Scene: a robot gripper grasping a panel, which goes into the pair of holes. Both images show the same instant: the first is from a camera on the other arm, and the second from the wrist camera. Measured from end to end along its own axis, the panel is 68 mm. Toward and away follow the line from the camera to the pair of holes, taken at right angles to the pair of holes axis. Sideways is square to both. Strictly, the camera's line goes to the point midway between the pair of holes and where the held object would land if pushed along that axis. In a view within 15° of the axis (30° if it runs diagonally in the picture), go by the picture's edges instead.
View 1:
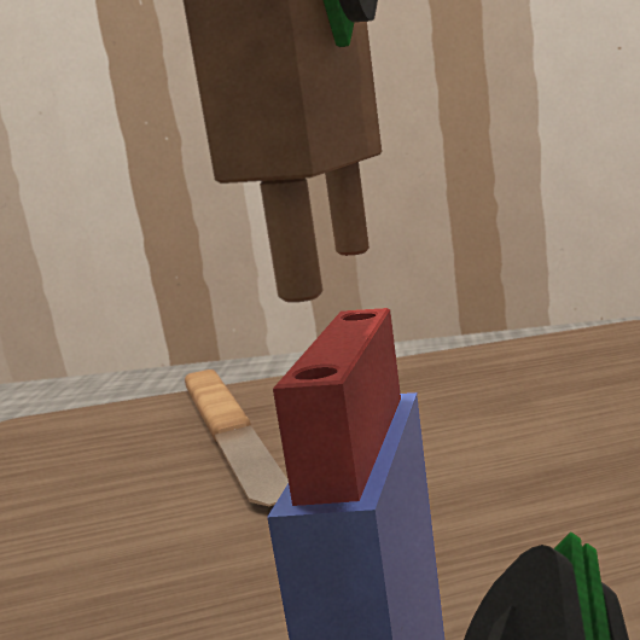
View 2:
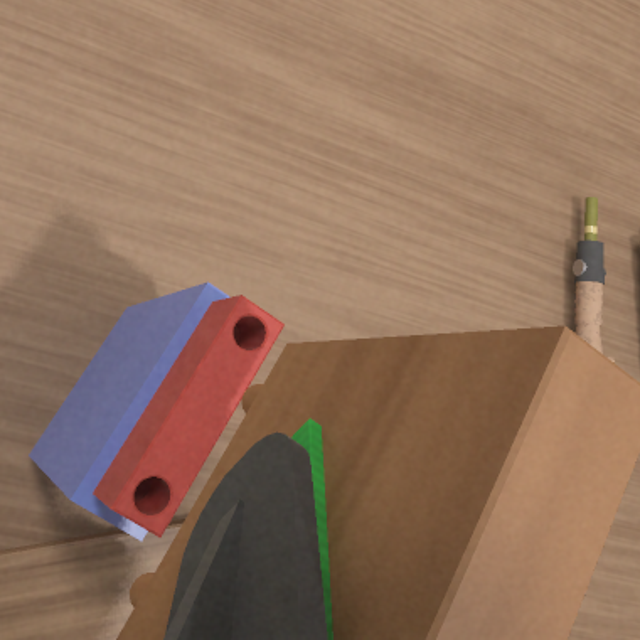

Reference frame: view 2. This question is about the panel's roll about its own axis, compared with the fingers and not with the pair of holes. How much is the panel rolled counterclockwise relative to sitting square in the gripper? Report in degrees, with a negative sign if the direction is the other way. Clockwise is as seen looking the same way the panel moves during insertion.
1
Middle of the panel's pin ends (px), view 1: (330, 272)
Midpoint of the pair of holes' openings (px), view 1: (340, 340)
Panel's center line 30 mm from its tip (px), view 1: (296, 27)
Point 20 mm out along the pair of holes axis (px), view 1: (321, 204)
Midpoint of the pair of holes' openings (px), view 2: (203, 411)
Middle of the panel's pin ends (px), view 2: (204, 492)
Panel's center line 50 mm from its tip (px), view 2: (372, 574)
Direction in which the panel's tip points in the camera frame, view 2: [-0.40, 0.16, 0.90]
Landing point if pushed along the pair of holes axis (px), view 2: (181, 481)
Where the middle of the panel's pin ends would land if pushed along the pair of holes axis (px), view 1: (343, 360)
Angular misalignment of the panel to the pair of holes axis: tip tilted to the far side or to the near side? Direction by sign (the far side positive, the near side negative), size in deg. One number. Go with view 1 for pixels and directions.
0
